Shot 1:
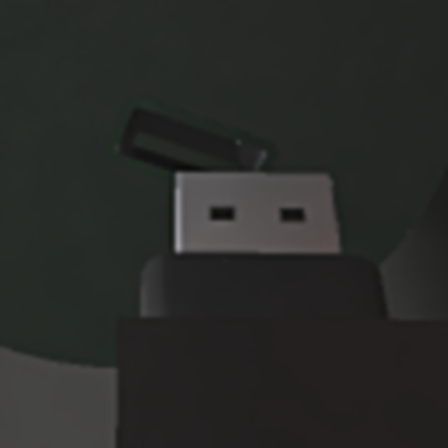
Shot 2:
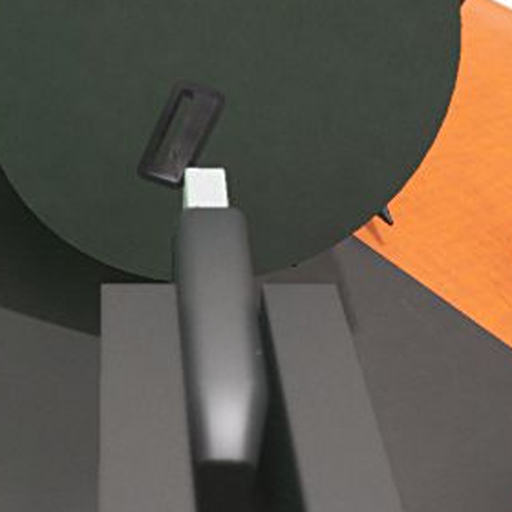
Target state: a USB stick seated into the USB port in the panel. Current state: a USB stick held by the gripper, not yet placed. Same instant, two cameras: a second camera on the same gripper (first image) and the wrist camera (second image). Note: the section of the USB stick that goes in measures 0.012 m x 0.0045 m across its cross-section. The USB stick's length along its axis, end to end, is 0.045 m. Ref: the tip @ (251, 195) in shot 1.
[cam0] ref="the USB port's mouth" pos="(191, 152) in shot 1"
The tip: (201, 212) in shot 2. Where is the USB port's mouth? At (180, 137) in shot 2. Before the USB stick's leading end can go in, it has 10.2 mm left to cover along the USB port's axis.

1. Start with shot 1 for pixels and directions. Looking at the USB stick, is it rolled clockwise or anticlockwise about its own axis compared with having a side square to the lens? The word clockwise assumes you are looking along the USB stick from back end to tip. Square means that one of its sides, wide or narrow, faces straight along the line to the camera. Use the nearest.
clockwise
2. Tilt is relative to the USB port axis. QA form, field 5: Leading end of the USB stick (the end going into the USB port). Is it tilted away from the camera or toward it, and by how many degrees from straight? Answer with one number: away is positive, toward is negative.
-2°
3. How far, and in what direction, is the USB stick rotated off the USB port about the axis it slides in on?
20 degrees counterclockwise
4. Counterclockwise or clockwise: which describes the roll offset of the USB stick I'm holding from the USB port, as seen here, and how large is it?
Counterclockwise, 20°.
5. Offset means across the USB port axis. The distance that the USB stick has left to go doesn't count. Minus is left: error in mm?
4.6 mm
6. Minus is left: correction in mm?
-4.6 mm
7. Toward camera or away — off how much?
1.6 mm toward the camera.
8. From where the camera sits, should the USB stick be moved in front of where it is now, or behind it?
behind
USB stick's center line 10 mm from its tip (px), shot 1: (258, 273)
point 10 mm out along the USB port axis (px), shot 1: (195, 217)
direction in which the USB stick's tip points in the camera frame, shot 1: [0.01, -0.72, 0.69]
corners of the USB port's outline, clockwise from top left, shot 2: (182, 86), (218, 100), (178, 183), (143, 171)
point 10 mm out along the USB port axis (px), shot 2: (184, 179)
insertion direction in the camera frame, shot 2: [0.00, -0.70, 0.72]
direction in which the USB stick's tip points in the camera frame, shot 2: [0.04, -0.68, 0.73]
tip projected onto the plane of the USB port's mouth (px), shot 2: (195, 168)
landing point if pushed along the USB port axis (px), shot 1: (243, 129)
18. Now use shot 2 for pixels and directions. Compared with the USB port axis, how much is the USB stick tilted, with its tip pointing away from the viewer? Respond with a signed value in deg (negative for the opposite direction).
1
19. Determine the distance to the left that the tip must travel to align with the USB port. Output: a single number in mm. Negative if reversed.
1.5
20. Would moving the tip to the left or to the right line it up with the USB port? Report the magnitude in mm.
left, 1.5 mm
